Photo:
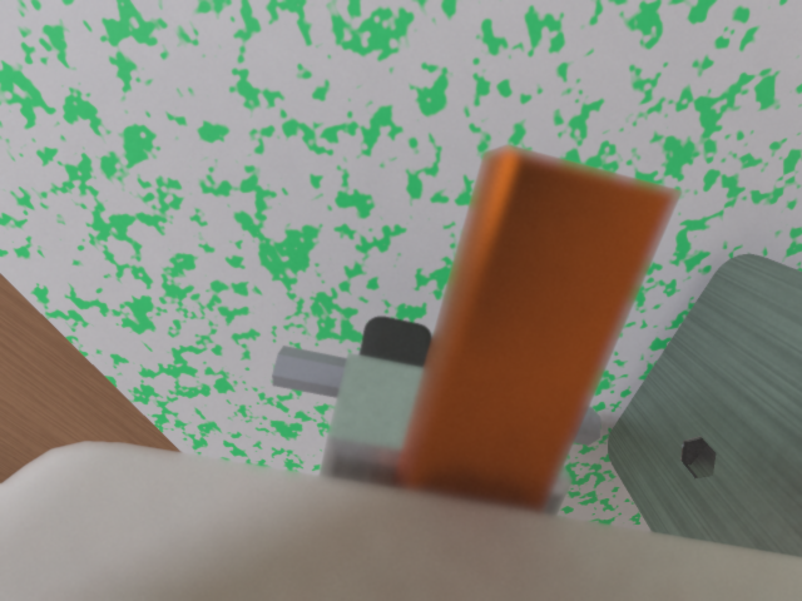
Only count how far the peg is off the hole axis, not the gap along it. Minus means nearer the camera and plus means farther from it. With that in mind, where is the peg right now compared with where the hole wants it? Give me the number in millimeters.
-2.7 mm
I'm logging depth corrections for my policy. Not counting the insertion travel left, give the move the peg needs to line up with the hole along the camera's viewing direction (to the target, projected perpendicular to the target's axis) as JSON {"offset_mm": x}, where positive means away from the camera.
{"offset_mm": 2.7}
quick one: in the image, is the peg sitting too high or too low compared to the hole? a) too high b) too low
a
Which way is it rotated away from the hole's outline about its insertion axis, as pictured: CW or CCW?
CCW
